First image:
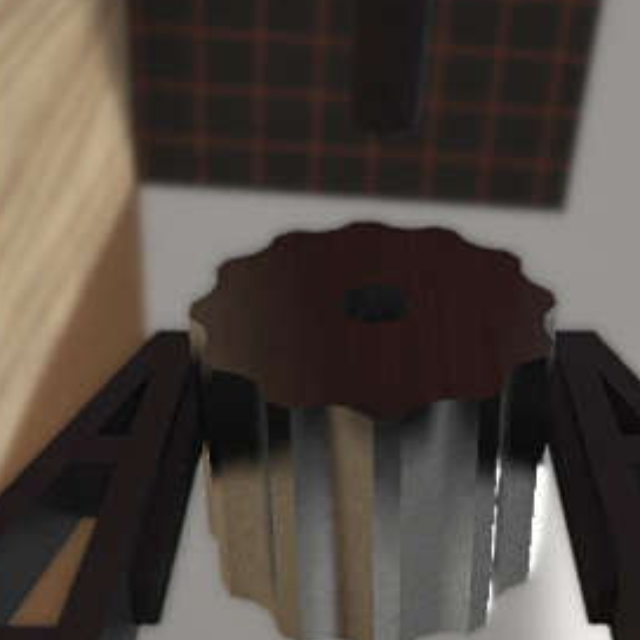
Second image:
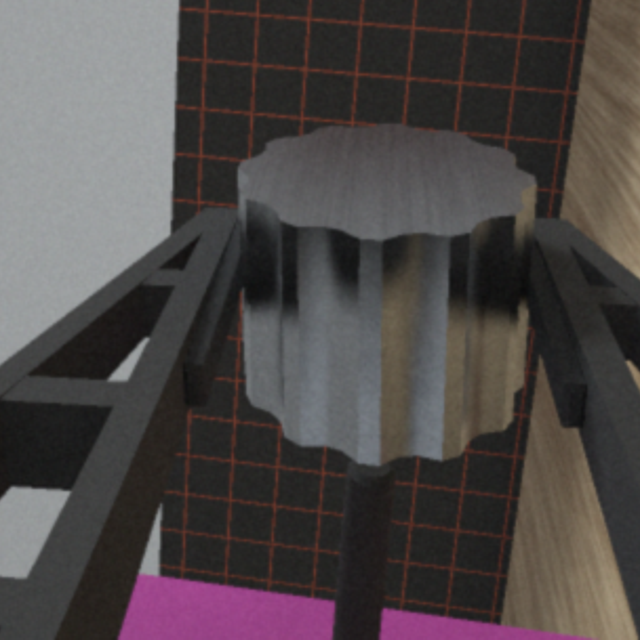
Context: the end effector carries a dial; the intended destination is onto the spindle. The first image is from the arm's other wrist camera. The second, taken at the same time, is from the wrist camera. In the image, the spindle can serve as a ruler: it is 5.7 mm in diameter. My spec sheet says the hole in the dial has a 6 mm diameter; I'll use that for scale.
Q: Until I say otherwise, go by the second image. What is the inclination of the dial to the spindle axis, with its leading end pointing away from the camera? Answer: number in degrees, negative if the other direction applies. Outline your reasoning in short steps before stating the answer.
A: If it were straight, the dial would be seen about 62° from end-on
It's seen about 55° from end-on
Its rear end leans 62 - 55 = 7° towards the camera, so its leading end points away from the camera
So: +7

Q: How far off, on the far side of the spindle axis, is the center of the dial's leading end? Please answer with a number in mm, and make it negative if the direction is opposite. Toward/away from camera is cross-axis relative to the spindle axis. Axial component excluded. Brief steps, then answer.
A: The second image: leading end at (380, 367), spindle at (372, 465)
The first image: leading end at (374, 303), spindle at (384, 123)
Let g be the gap along the axis, d the offset away from the second image's camera, and s the offset to the right in the second image
s ≈ -0.1 mm
In the second image it looks 9.7 mm out along the axis: 0.84 g + 0.55 d = 9.7
In the first image it looks 14.5 mm out along the axis: 0.88 g - 0.47 d + 0.04 s = 14.5
Solving: g = 14.3 mm, d = -4.2 mm
So: -4.2

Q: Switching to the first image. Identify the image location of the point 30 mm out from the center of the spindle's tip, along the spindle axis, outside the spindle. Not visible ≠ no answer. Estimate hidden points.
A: (359, 407)

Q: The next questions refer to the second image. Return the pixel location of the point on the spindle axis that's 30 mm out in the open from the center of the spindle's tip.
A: (395, 216)

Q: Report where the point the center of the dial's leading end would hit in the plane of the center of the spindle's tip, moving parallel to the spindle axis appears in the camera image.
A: (369, 487)

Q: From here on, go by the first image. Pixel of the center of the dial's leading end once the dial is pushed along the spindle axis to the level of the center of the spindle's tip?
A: (388, 150)
